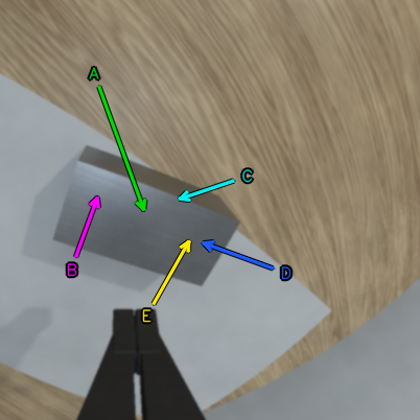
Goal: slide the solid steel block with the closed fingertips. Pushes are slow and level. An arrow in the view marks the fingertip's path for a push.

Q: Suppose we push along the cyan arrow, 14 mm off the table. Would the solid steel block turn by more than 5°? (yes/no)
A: yes
